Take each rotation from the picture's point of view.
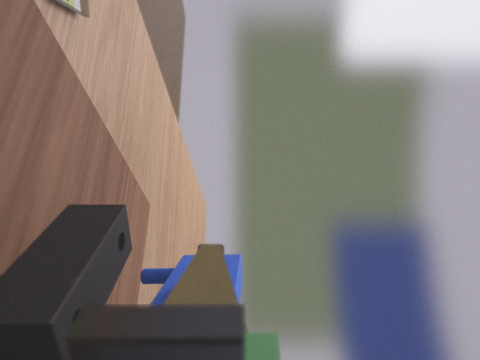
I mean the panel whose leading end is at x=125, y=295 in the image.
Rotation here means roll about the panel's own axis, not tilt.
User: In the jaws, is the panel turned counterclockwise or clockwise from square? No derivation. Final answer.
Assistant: Clockwise
